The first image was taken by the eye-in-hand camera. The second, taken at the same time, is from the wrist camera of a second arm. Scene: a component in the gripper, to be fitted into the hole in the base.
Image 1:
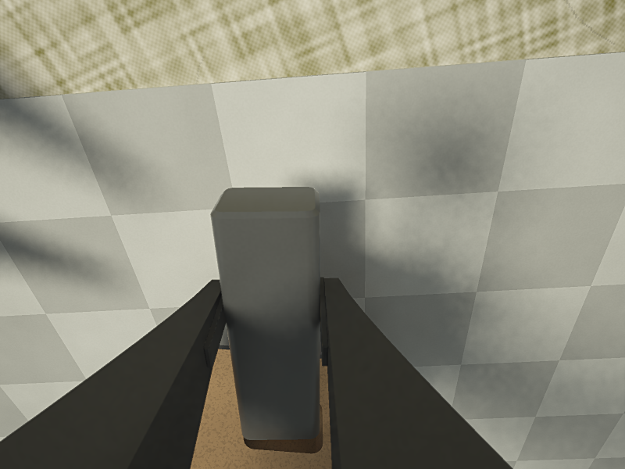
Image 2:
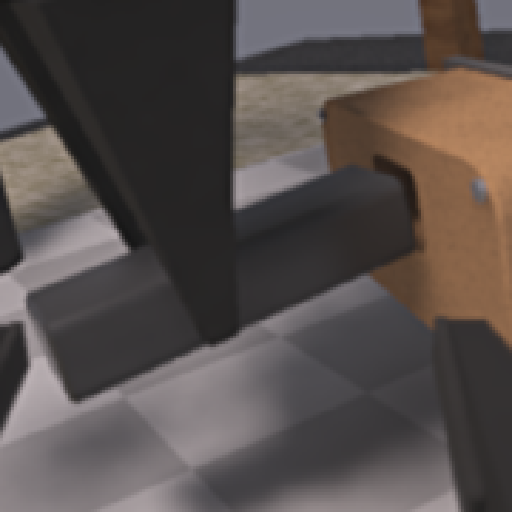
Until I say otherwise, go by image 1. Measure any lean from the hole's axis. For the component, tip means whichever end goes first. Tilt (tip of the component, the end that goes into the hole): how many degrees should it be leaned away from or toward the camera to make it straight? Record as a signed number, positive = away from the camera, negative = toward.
5°
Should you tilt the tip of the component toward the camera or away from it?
away
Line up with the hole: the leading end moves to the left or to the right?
right
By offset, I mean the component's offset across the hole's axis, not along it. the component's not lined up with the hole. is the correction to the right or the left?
to the right
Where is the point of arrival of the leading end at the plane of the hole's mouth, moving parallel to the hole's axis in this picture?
(281, 422)
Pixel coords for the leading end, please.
(282, 416)
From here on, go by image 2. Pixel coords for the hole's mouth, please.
(397, 201)
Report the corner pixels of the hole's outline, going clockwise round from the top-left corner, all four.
(371, 149), (415, 171), (427, 256), (382, 226)
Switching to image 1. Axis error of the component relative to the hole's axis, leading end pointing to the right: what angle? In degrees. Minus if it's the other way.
9
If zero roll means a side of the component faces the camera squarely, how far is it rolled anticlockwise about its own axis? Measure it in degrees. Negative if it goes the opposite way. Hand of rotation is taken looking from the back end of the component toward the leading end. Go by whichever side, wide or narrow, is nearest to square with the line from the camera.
-7
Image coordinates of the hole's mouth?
(284, 422)
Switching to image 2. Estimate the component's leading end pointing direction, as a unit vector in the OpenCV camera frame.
[0.86, -0.36, 0.35]
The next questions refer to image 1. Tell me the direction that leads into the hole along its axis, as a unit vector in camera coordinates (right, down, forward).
[-0.14, 0.83, 0.53]
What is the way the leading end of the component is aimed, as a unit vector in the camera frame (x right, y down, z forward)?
[0.01, 0.89, 0.46]
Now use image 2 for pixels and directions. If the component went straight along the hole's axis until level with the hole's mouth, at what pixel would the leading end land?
(399, 201)
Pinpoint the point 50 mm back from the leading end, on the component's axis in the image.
(189, 288)
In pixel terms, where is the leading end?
(385, 205)
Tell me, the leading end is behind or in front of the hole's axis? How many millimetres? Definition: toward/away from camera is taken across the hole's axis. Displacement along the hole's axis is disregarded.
in front, 1.2 mm
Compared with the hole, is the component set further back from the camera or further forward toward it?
Further forward
